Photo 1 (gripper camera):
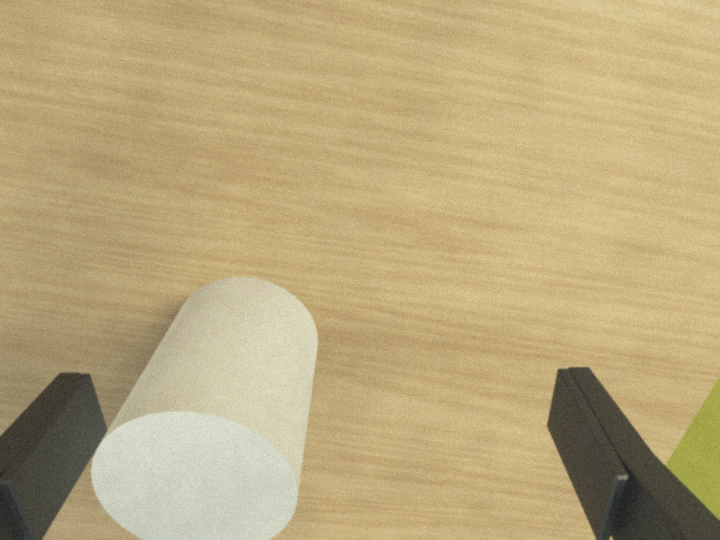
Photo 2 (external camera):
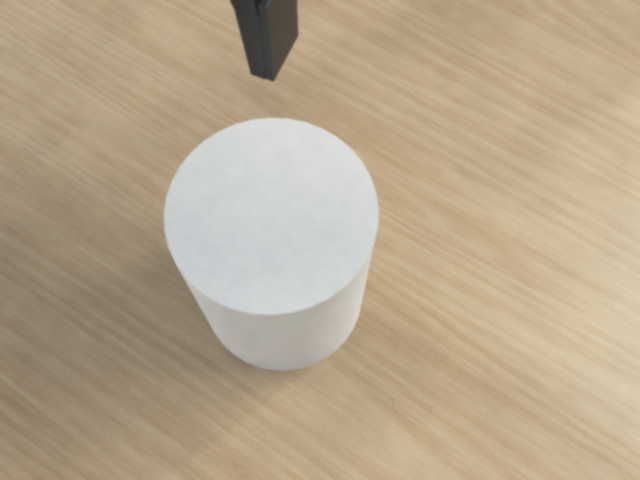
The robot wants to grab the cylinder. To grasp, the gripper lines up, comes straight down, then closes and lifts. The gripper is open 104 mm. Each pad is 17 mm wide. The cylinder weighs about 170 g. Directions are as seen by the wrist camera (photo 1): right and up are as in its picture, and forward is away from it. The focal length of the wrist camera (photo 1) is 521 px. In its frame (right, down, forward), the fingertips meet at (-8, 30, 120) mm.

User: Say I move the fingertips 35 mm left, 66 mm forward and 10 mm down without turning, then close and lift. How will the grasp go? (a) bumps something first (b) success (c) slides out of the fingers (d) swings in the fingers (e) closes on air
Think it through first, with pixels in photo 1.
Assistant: Open fingertips: (94, 382) and (384, 379)
Their height above the table: 29 mm
Way in: clear.
The fingers overlap it by 45 mm from their tips.
Width at the pads: 56 mm
Once gripped, the pads press on it head-on.
Weight: about 170 g
Center of mass: (226, 400), 2 mm horizontally from the middle of where it's gripped
The pads can hold that.
Answer: b

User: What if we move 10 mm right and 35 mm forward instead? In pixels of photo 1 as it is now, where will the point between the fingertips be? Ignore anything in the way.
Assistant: (366, 370)

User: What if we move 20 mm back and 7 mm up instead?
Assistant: (317, 387)

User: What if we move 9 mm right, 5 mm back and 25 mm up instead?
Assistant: (364, 291)

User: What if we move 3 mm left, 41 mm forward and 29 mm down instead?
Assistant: (324, 460)

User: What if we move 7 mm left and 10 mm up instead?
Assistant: (295, 358)

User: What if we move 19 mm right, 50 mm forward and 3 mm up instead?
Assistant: (394, 351)

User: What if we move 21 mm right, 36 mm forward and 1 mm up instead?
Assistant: (402, 367)

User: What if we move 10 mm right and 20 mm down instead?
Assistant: (366, 488)
